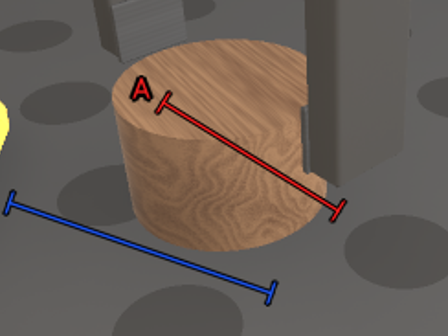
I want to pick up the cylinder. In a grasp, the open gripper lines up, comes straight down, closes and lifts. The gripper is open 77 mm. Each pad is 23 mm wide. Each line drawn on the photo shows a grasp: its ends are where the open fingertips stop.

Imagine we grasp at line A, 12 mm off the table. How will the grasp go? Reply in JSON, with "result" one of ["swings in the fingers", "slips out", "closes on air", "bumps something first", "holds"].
{"result": "holds"}
